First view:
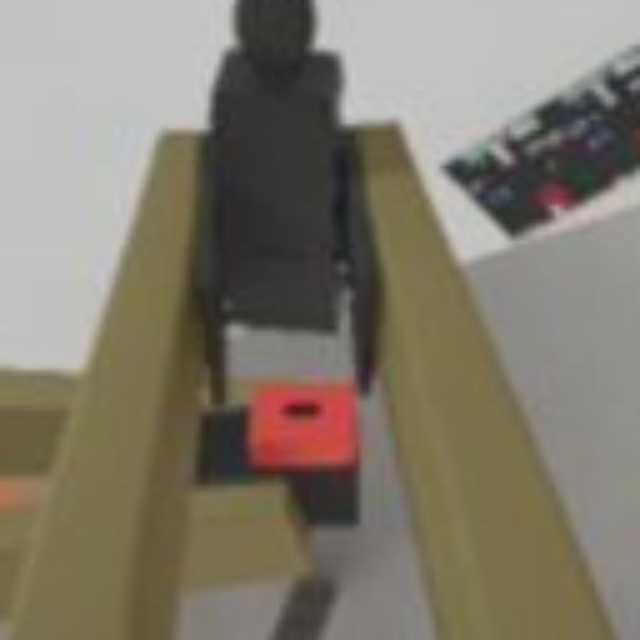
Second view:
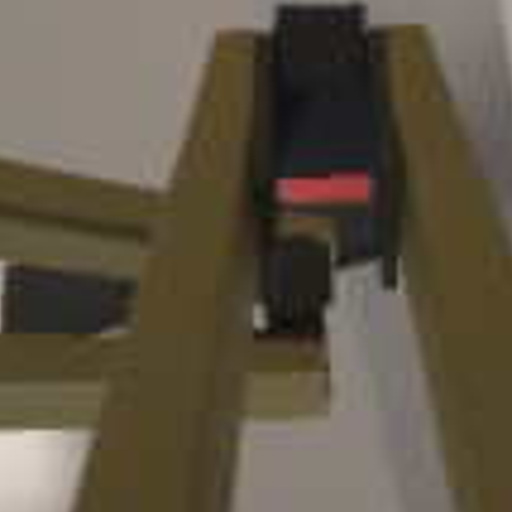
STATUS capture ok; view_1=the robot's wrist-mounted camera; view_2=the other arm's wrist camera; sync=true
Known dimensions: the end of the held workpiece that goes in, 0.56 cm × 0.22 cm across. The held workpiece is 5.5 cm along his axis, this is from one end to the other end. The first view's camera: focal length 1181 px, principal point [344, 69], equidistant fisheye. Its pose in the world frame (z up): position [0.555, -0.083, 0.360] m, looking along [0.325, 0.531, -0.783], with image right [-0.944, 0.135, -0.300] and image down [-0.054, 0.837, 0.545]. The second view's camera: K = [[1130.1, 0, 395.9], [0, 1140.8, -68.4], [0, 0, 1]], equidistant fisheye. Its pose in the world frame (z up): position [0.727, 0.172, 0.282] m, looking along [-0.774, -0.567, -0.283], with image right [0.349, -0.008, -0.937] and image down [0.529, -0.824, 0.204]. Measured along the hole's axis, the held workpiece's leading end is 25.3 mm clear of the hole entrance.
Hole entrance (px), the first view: [302, 410]
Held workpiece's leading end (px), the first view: [288, 329]
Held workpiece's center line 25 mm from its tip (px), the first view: [281, 185]
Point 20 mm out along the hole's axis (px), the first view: [291, 320]
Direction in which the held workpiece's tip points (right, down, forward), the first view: [0.00, 0.84, 0.55]
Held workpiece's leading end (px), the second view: [288, 257]
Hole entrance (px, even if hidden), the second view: [325, 159]
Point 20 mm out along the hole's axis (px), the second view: [328, 239]
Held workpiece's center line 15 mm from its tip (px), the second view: [293, 303]
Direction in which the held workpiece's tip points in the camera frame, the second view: [0.01, -0.74, -0.67]
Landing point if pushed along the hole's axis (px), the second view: [279, 159]
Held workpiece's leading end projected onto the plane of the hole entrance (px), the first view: [302, 443]
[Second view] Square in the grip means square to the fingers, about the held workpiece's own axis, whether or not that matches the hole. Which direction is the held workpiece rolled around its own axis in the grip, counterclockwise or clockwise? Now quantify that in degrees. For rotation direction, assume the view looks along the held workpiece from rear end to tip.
Can't tell exactly from this view: probably between 20 degrees clockwise and 13 degrees counterclockwise. A closer look or another angle would help.
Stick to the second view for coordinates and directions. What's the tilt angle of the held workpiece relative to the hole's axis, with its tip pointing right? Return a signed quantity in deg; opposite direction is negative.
-1
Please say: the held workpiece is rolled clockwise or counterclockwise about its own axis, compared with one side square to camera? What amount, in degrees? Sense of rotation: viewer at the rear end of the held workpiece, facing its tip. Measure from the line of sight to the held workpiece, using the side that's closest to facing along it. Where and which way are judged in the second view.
Unclear from this view: somewhere between 7 degrees clockwise and 31 degrees counterclockwise. A closer look or another angle would help.
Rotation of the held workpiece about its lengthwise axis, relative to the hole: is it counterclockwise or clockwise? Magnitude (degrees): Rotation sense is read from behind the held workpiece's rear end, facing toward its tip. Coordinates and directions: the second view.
Hard to tell from this view: probably between 20 degrees clockwise and 13 degrees counterclockwise. I'd look again from closer, or from another side.
